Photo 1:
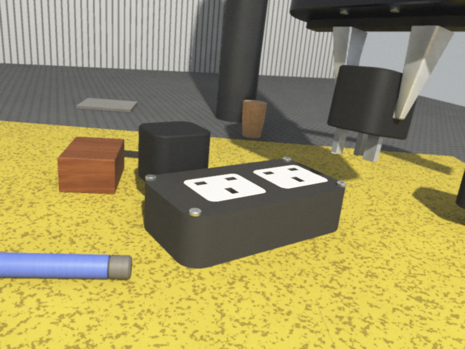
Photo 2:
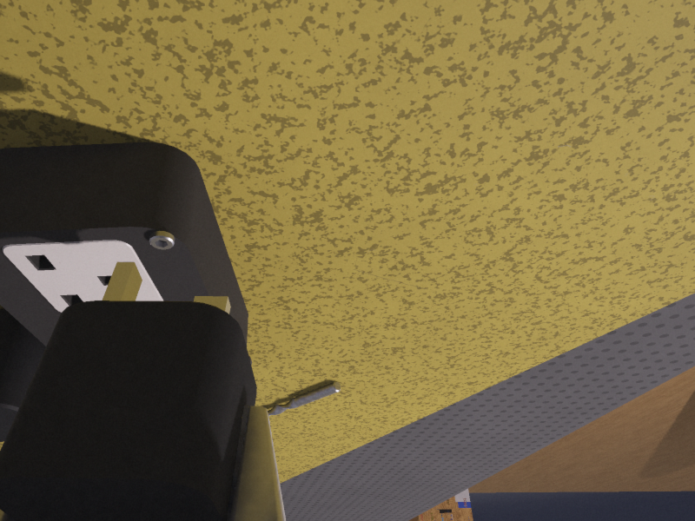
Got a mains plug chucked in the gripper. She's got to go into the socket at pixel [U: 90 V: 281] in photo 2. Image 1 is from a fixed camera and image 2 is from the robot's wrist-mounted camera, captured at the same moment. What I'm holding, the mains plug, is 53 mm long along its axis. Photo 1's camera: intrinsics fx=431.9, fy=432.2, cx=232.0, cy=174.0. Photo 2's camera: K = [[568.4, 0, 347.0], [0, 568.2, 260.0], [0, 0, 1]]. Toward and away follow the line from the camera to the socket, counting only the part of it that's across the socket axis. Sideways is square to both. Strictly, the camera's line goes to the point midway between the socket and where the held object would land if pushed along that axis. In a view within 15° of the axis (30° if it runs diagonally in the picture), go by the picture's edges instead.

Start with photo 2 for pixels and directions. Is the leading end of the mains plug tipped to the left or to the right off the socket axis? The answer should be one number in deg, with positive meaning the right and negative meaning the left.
7

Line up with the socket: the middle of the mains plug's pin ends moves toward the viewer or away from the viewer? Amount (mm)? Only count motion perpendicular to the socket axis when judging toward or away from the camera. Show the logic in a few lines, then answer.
Photo 2: leading end at (182, 299), socket at (90, 281)
Photo 1: leading end at (359, 158), socket at (290, 175)
Let g be the gap along the axis, d the offset away from photo 2's camera, and s the offset to the right in photo 2
s ≈ 23.5 mm
In photo 2 it looks 0.5 mm out along the axis: 0.87 g + 0.48 d - 0.04 s = 0.5
In photo 1 it looks 40.8 mm across the axis (right is positive): -0.93 d + 0.36 s = 40.8
Solving: g = 20.8 mm, d = -34.8 mm
Final answer: Away, 34.8 mm

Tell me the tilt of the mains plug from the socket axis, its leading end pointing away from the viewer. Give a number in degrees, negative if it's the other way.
7
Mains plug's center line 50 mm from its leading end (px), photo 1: (379, 76)
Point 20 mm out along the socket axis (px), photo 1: (294, 146)
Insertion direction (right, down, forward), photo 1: [-0.09, 0.94, 0.33]
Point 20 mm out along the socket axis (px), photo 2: (76, 343)
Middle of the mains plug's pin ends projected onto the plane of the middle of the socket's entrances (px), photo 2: (191, 230)
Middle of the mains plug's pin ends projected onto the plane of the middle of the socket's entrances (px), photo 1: (353, 189)

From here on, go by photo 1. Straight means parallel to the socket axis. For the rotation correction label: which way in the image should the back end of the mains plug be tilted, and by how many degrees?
Left, 3°

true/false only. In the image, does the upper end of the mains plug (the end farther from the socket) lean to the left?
false

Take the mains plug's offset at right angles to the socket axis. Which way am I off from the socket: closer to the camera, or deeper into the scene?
Closer to the camera.

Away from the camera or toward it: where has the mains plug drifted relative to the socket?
Toward it
